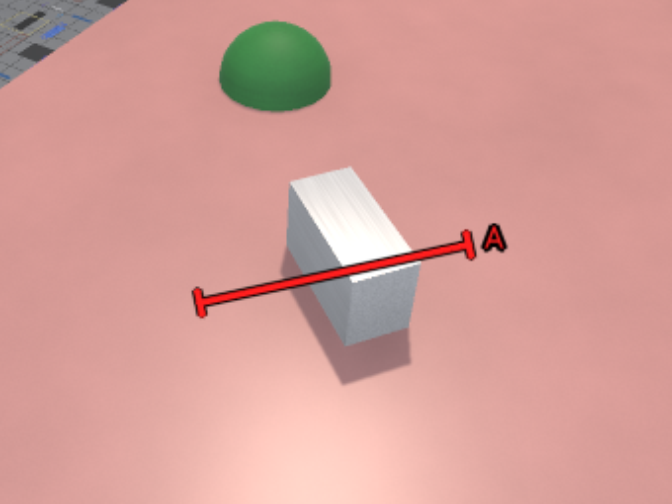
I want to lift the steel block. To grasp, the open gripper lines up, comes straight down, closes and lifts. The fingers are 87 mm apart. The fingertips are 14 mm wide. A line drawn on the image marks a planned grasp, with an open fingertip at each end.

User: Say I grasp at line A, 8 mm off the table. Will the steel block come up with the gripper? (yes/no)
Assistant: yes
